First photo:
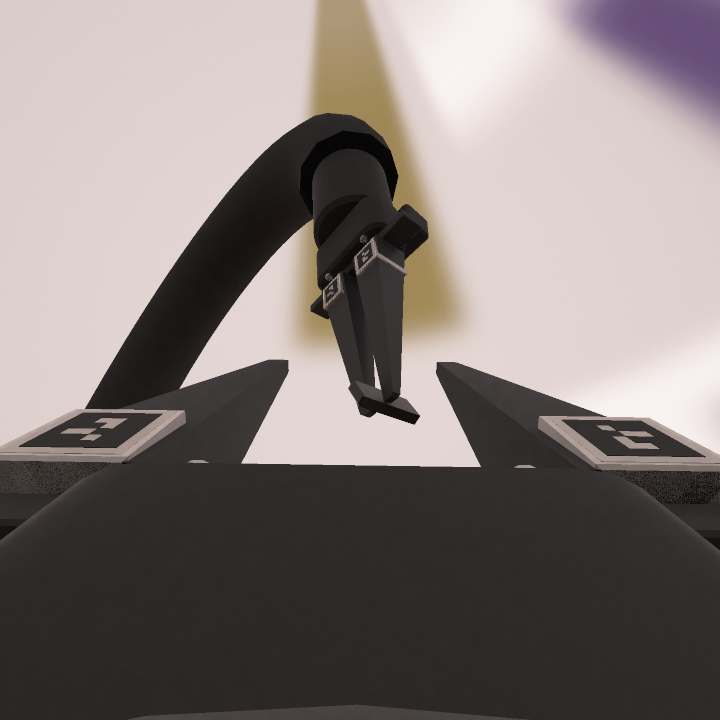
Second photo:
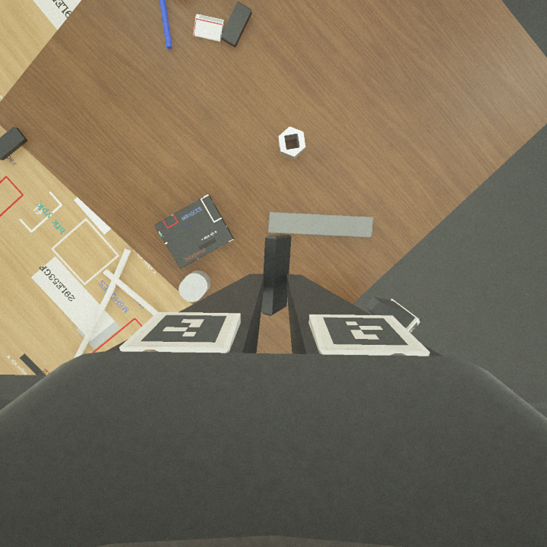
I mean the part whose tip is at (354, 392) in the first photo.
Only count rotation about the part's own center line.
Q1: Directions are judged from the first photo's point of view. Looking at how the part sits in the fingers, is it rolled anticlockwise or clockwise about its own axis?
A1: Anticlockwise

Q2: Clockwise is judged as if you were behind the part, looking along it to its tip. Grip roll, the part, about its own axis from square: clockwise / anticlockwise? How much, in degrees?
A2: 27° clockwise

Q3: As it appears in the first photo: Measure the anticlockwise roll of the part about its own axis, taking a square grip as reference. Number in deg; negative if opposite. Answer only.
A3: 27
